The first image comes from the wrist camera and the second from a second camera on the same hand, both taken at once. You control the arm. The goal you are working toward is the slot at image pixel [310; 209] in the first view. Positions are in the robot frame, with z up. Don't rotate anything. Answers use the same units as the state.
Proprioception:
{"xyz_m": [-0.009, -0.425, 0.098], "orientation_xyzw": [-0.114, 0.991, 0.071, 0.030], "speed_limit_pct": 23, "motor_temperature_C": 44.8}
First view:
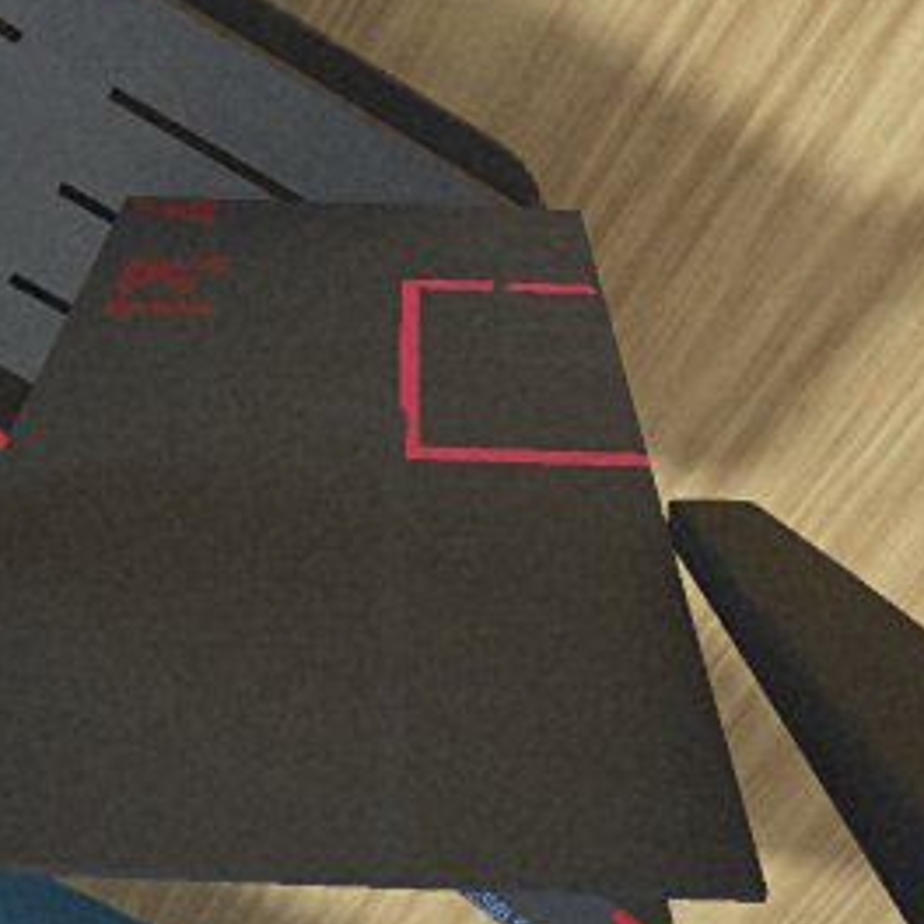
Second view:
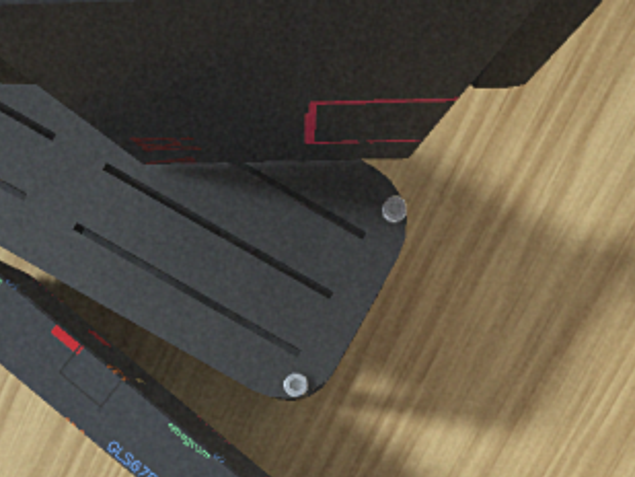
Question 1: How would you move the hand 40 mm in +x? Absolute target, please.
[0.031, -0.425, 0.098]
